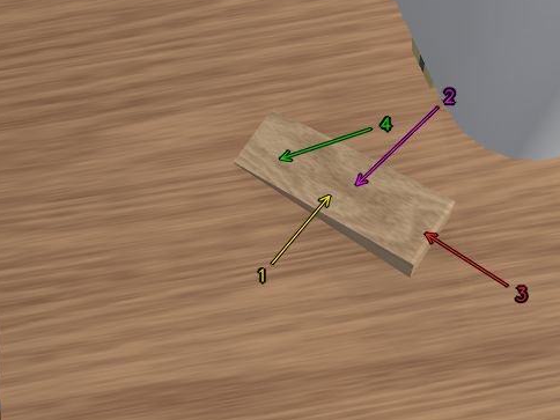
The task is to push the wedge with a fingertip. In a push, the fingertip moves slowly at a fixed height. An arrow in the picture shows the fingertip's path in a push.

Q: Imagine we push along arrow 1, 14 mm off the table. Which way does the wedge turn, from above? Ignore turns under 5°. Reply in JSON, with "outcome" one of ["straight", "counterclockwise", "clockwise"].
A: {"outcome": "clockwise"}
